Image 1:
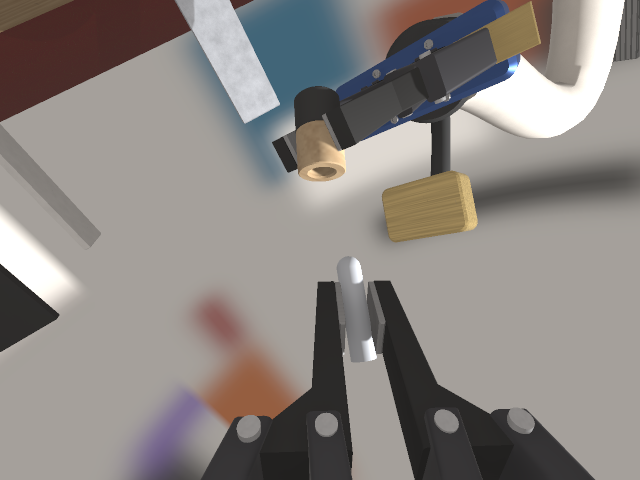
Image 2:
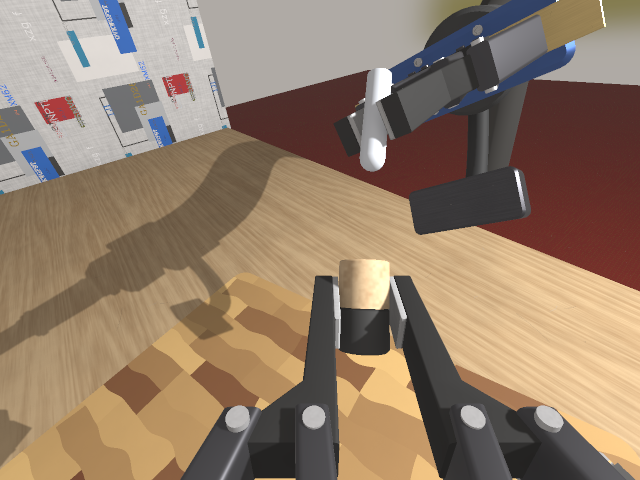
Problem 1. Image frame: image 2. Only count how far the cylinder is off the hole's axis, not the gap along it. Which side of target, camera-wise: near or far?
Near.
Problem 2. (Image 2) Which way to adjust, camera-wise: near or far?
Far.
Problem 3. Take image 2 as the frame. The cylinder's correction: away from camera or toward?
Away from the camera.
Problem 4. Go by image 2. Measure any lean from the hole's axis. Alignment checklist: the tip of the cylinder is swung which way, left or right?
left
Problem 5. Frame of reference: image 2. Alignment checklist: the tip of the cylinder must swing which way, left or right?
right
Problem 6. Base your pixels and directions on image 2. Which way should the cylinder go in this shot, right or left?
It should go left.
